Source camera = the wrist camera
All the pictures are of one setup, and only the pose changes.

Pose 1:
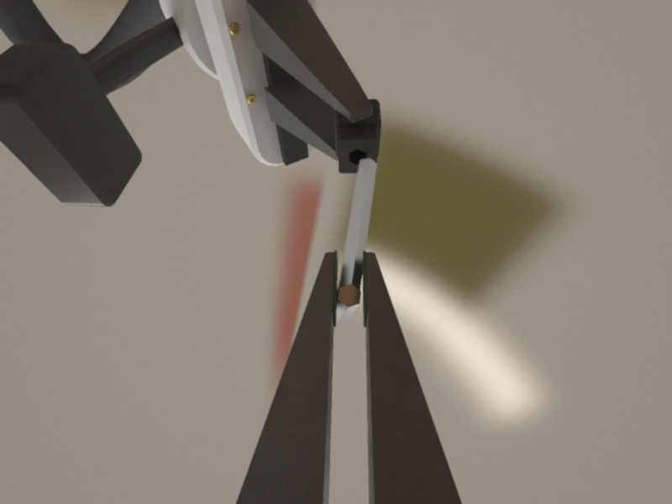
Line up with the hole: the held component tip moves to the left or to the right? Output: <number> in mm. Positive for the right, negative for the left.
-4

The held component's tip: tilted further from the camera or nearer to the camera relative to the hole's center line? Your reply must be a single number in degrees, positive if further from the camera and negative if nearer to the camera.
-7
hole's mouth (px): (357, 157)
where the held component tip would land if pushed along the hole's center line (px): (367, 156)
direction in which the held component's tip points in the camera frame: [0.16, -0.87, 0.47]

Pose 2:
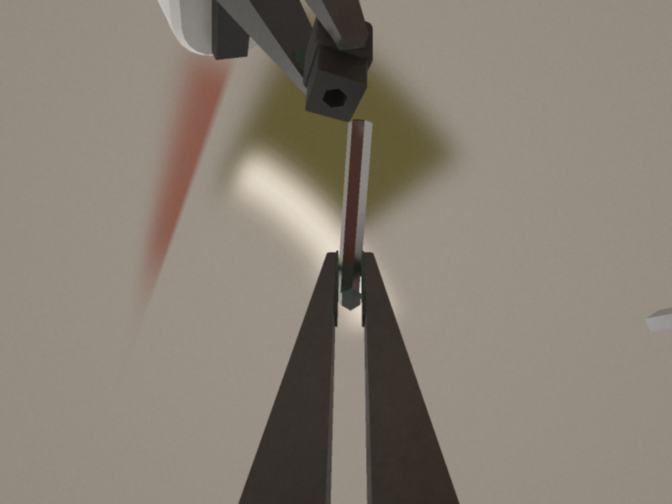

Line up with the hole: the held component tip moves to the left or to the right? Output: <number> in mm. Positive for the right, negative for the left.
-8

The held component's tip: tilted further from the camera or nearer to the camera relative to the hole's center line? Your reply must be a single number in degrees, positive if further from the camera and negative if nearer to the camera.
-31
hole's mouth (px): (334, 98)
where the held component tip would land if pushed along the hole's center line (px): (360, 107)
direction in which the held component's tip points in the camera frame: [0.07, -0.99, -0.16]

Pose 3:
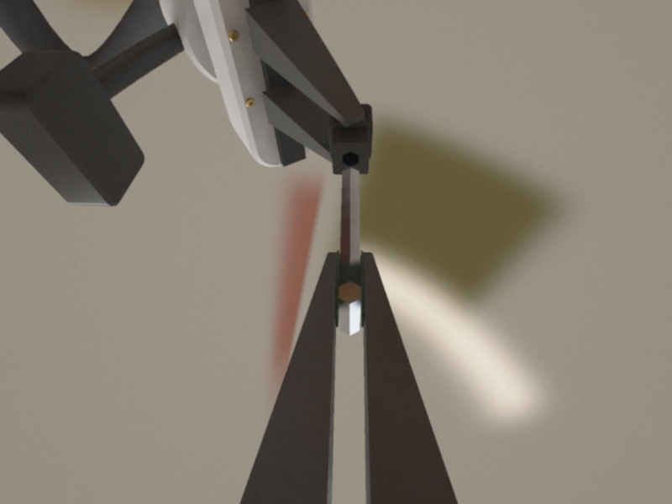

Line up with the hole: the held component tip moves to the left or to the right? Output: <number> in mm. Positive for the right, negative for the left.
0

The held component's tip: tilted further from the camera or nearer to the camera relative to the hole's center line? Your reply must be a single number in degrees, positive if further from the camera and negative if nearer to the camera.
0
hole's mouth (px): (350, 159)
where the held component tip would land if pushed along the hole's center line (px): (350, 159)
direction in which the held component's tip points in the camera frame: [0.03, -0.81, 0.59]

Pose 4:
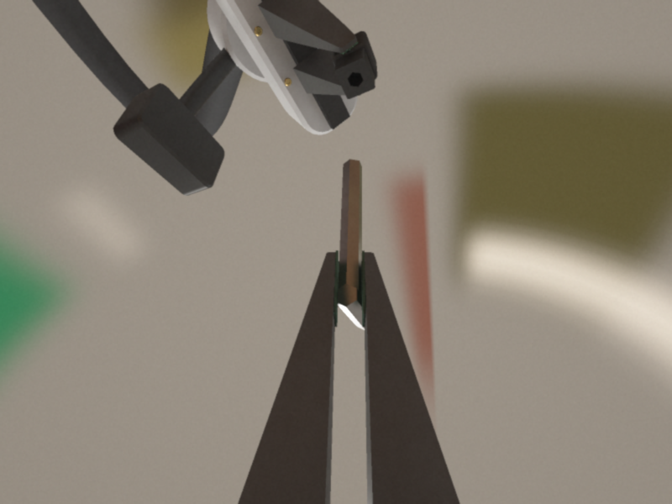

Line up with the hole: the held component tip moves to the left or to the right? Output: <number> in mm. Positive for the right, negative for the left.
1

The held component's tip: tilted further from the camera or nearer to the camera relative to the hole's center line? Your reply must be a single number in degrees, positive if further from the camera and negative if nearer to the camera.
-6
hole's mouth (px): (355, 79)
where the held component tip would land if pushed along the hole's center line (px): (352, 80)
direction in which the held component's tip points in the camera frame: [0.04, -0.87, 0.49]

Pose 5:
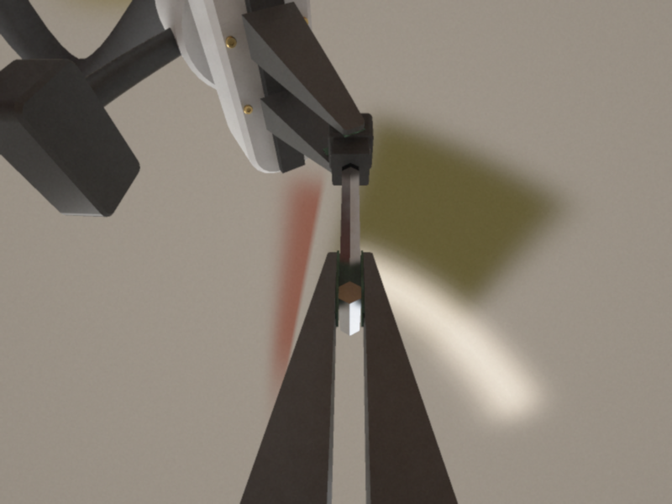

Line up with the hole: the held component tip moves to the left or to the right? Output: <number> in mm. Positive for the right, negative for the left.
0

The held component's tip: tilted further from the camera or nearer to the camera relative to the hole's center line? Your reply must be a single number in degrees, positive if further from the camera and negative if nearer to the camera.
0
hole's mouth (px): (350, 170)
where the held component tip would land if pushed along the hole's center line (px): (350, 170)
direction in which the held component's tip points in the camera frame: [0.03, -0.81, 0.58]

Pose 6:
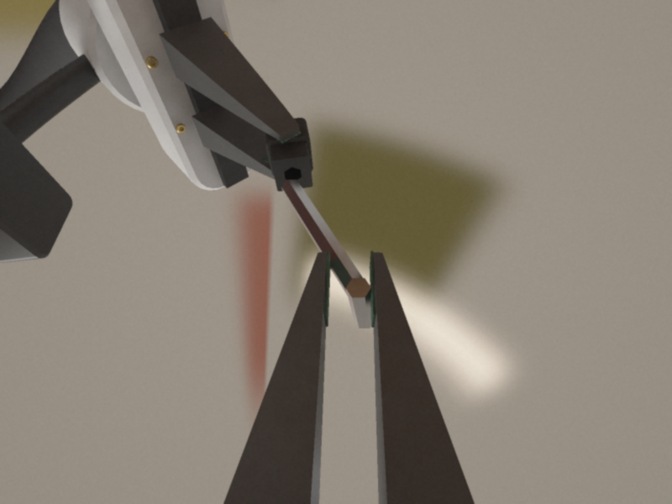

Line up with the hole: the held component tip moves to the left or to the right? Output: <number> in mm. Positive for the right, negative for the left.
2

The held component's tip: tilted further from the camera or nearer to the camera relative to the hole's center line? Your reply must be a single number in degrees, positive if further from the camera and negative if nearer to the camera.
2
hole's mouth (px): (292, 174)
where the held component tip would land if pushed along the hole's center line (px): (288, 173)
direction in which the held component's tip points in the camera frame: [-0.46, -0.69, 0.56]
